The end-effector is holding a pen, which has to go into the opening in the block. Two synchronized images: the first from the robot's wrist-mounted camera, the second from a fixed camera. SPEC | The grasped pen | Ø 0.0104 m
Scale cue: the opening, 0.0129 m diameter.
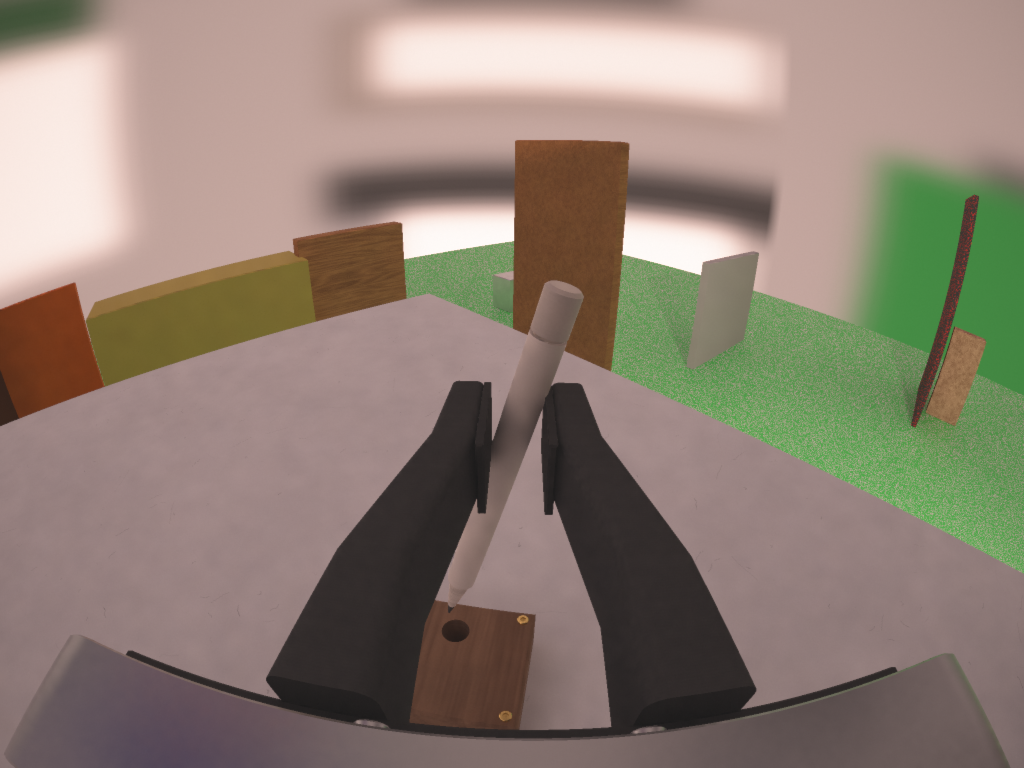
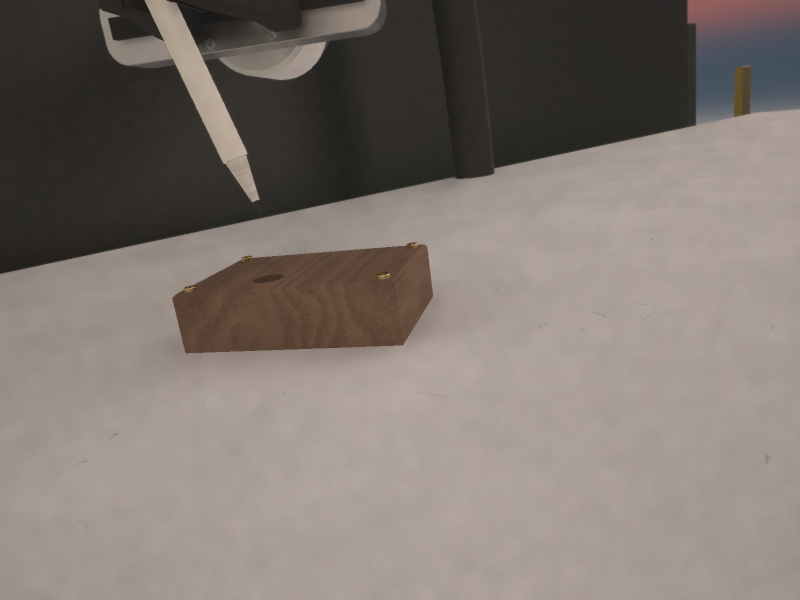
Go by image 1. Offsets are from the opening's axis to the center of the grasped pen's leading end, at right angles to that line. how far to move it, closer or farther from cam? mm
farther, 6.5 mm
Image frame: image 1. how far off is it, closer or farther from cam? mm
closer, 6.5 mm
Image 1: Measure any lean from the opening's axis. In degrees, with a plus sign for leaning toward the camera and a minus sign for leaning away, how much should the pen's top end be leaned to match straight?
-4°
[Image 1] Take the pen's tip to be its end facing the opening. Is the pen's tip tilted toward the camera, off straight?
No.
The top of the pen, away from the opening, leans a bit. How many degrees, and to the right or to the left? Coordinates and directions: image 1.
15° to the right
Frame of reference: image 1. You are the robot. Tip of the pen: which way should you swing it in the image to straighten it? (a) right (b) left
a
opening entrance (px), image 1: (455, 630)
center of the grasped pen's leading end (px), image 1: (448, 611)
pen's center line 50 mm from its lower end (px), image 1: (477, 535)
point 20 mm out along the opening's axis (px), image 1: (452, 606)
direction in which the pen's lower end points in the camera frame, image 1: [-0.28, 0.85, 0.44]
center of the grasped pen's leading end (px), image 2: (262, 214)
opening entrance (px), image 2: (268, 278)
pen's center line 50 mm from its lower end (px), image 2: (206, 96)
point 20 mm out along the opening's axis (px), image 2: (259, 230)
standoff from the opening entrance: 0.0255 m
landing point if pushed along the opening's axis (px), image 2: (273, 274)
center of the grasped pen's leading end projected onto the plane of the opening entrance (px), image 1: (453, 642)
